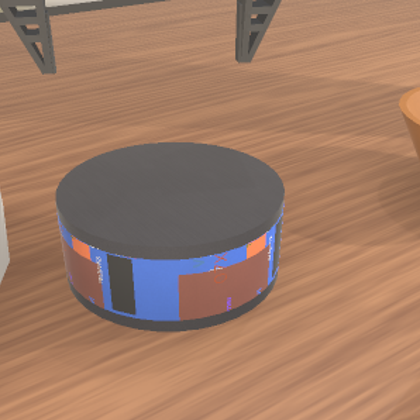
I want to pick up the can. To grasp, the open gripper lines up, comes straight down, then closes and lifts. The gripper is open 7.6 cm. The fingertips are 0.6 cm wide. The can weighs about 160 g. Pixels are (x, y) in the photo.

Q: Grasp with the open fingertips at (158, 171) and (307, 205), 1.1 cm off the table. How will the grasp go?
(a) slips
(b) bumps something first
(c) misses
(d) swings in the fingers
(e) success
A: c
